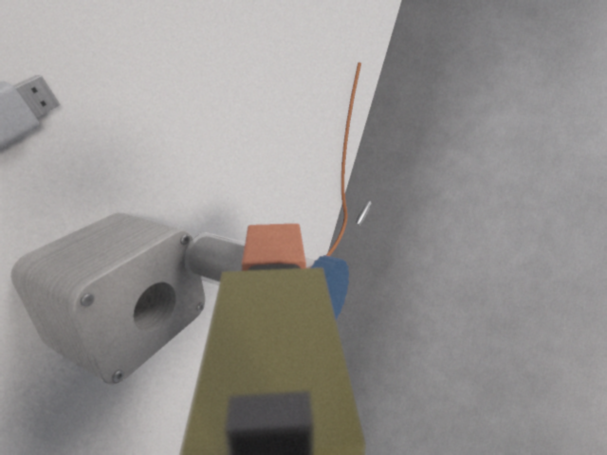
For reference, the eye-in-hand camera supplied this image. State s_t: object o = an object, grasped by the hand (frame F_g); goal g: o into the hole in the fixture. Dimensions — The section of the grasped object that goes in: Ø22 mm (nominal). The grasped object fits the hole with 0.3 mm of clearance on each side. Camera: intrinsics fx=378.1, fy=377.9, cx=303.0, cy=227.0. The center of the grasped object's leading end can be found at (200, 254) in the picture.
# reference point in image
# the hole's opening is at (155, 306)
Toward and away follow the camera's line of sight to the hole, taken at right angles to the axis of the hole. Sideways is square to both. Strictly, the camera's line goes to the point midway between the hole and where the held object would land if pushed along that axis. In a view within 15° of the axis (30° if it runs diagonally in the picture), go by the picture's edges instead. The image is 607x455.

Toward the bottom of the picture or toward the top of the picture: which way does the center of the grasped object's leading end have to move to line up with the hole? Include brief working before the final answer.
Leading end at (200, 254), hole at (155, 306)
Gap along the axis ≈ 3.3 mm
Pushed straight in, it lands at (195, 253)
Its miss has a component of 64.2 px toward the top of the picture
Scale that way ≈ 2.25 px/mm
Offset = 64.2 / 2.25 = 28.5 mm
Final answer: Down

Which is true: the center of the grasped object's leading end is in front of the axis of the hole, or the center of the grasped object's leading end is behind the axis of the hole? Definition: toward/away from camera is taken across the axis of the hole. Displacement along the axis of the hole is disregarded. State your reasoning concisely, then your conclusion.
Leading end at (200, 254), hole at (155, 306)
Gap along the axis ≈ 3.3 mm
Pushed straight in, it lands at (195, 253)
Its miss has a component of 14.1 px away from the viewer
Scale that way ≈ 1.54 px/mm
Offset = 14.1 / 1.54 = 9.2 mm
Final answer: Behind

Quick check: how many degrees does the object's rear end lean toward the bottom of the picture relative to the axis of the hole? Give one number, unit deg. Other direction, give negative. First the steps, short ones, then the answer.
Leading end at (200, 254)
50 mm back along its center line: (291, 281)
If it were straight, that would be at (289, 283)
The difference has a component of 2.6 px toward the top of the picture
At about 2.43 px/mm, that's 2.6 / 2.43 = 1.1 mm
Its rear end leans asin(1.1 / 50) = 1° that way, so its leading end points toward the bottom of the picture
Final answer: -1

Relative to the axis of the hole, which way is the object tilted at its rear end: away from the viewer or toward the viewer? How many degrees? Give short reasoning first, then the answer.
Leading end at (200, 254)
50 mm back along its center line: (291, 281)
If it were straight, that would be at (289, 283)
The difference has a component of 0.5 px away from the viewer
At about 1.13 px/mm, that's 0.5 / 1.13 = 0.4 mm
Its rear end leans asin(0.4 / 50) = 0° that way
Final answer: 0°

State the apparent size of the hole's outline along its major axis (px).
55 px

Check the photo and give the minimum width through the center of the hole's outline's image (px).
36 px

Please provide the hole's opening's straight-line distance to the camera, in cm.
18.1 cm

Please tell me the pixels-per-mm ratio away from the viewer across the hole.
1.7

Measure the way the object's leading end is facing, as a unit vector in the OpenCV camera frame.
[-0.87, -0.18, 0.45]

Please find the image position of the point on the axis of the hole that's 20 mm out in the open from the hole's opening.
(188, 321)
